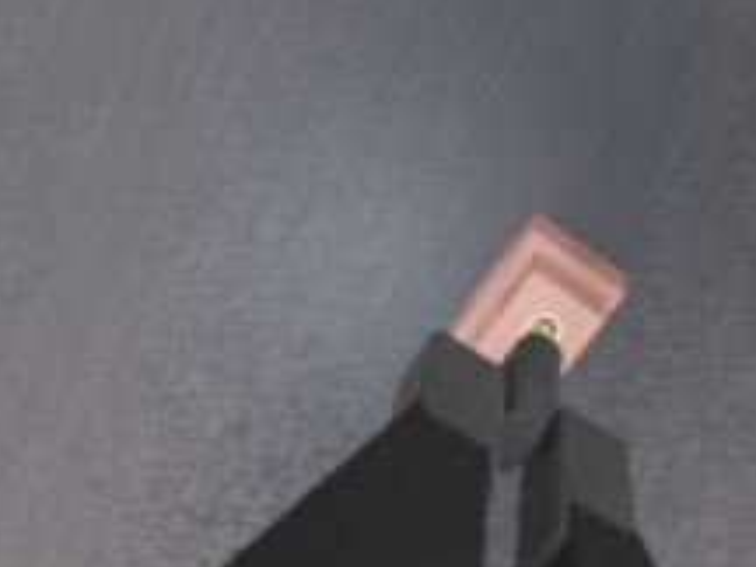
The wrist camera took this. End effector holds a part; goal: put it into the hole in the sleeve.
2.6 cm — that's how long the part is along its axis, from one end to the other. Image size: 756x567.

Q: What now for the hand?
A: Turn the part 2 degrees clockwise, as seen from its back end. Then slide it straight in.
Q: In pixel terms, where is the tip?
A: (529,348)
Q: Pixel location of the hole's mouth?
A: (530,346)
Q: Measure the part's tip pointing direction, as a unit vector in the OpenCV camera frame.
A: [0.02, -0.20, 0.98]
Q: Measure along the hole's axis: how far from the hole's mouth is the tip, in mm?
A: 0 mm
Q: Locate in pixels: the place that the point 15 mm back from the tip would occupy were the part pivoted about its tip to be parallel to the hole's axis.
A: (523,401)
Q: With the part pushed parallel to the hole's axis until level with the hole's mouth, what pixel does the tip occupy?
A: (529,347)
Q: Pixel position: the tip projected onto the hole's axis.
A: (530,347)
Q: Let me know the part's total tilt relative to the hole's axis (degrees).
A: 2
